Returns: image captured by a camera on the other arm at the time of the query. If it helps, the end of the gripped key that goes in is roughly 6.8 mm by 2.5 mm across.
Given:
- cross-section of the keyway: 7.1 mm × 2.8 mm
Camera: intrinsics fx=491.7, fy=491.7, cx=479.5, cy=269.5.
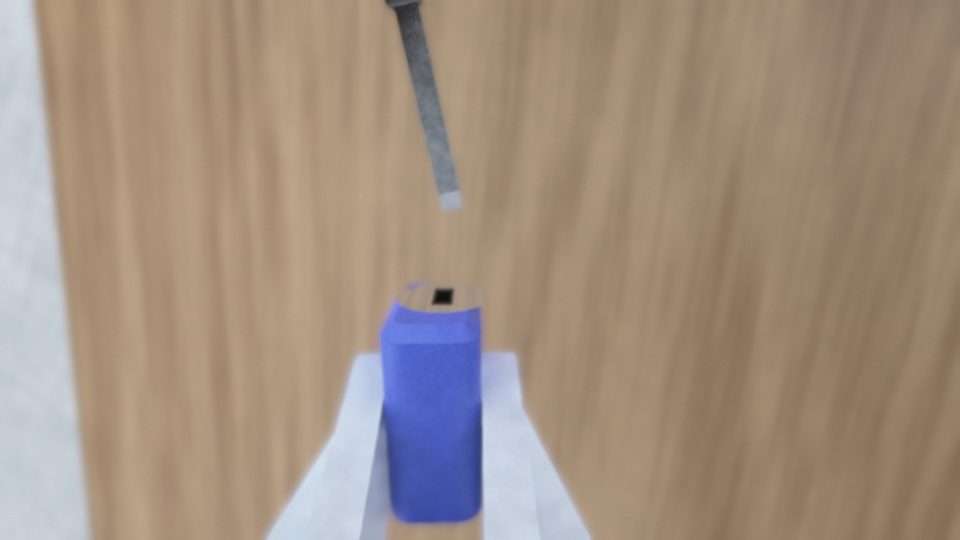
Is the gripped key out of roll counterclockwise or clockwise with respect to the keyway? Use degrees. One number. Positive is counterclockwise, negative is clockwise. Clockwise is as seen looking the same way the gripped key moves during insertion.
4
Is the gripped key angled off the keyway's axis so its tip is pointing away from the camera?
Yes
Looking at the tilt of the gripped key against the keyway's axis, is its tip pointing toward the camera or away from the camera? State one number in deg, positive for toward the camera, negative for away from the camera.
-10
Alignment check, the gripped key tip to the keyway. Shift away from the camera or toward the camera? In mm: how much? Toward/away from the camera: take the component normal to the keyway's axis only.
Away, 2 mm
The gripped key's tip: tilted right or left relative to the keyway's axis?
Right
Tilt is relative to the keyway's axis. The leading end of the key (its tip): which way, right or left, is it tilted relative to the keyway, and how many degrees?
Right, 11°
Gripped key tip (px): (452, 207)
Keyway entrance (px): (443, 296)
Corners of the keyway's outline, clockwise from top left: (435, 289), (454, 288), (452, 305), (431, 305)
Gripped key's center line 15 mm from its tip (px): (424, 83)
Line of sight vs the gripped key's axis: 72 degrees
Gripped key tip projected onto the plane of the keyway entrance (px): (454, 301)
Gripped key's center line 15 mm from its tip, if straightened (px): (450, 81)
